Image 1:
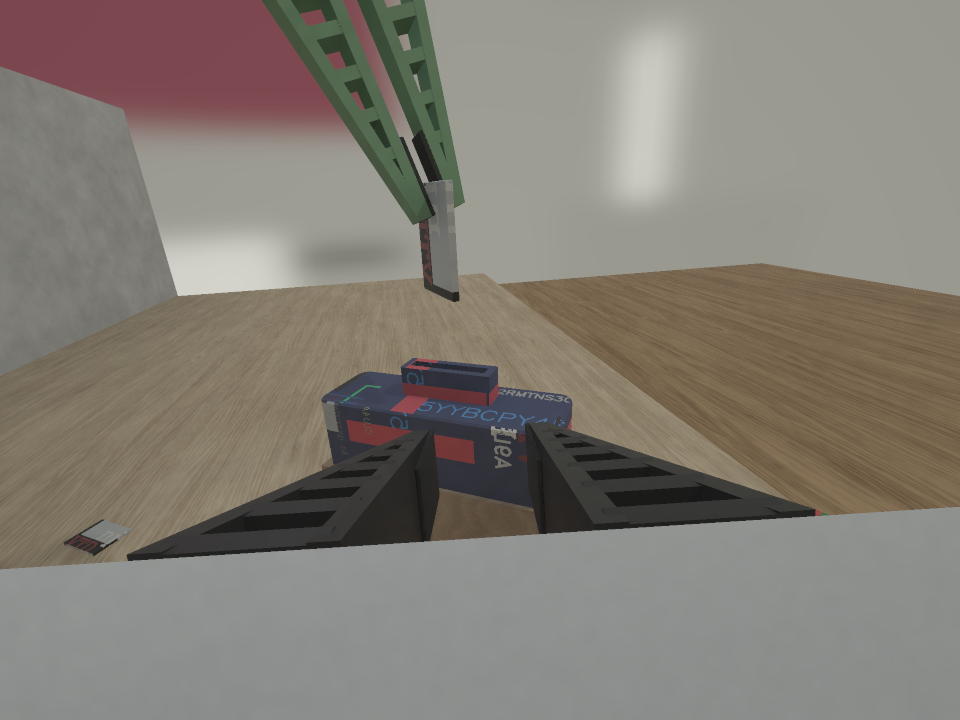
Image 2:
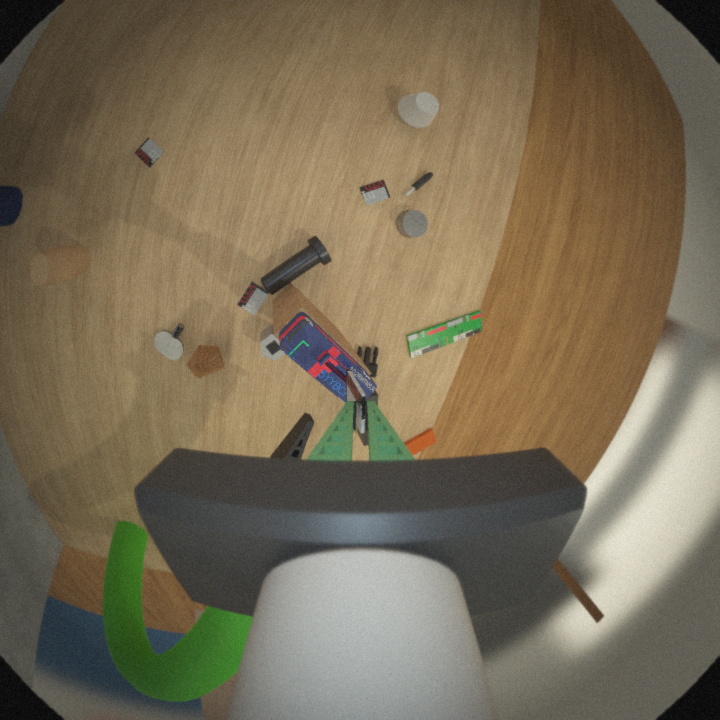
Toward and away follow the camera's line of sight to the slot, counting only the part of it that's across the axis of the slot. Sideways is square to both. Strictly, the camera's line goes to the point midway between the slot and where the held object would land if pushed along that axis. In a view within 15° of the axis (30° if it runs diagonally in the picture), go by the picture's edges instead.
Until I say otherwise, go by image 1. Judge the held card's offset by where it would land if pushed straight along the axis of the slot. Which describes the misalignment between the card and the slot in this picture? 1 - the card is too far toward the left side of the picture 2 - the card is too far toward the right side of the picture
1
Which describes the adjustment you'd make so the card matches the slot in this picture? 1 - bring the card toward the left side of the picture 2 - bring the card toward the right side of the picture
2
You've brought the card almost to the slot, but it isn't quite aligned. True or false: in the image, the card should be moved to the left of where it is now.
False
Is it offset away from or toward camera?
Away
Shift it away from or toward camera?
Toward
